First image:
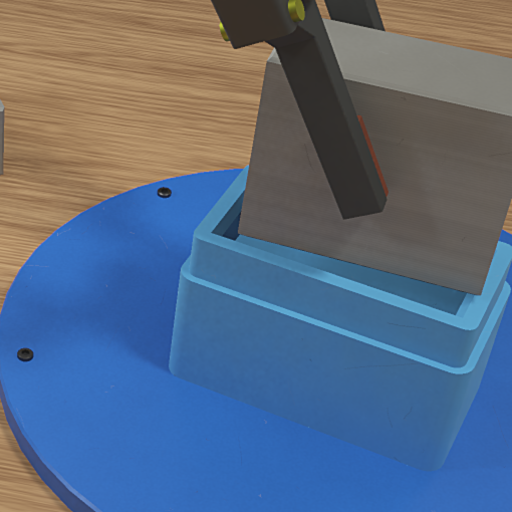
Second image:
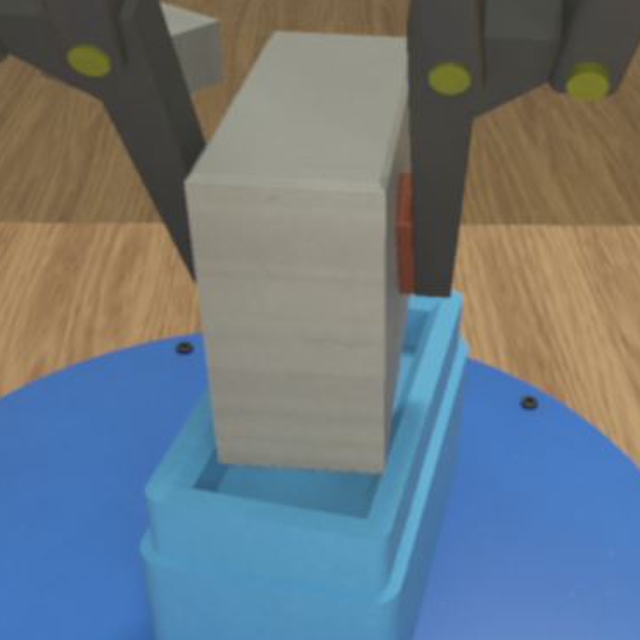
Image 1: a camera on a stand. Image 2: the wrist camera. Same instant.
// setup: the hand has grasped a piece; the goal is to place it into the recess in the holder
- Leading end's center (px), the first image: [366, 238]
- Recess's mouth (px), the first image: [353, 241]
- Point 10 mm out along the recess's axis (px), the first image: [361, 207]
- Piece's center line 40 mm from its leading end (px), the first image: [401, 92]
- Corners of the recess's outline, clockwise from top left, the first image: [261, 179], [487, 251], [456, 310], [221, 231]
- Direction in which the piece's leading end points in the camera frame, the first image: [-0.04, 0.76, 0.65]
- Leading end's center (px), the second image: [328, 362]
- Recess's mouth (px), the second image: [325, 379]
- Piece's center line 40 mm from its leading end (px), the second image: [320, 145]
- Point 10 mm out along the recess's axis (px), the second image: [325, 331]
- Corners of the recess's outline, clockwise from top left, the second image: [301, 283], [430, 302], [357, 508], [190, 478]
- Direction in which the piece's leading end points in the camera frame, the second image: [-0.03, 0.81, 0.59]
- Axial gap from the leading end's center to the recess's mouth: 1.8 mm
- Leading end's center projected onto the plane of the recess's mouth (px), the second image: [328, 370]
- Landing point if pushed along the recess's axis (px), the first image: [365, 244]

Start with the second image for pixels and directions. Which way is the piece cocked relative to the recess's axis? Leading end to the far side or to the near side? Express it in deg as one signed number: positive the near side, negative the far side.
1

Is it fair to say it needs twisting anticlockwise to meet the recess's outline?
No

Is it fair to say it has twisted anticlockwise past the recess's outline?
Yes

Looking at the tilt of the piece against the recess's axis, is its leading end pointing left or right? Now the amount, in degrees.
Right, 1°

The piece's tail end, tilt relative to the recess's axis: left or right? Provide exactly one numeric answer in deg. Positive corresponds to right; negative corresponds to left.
-1

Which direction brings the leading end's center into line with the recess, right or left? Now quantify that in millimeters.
Left, 0.5 mm

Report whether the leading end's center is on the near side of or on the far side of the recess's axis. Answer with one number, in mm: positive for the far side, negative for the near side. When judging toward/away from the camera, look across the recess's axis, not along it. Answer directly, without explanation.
2.8
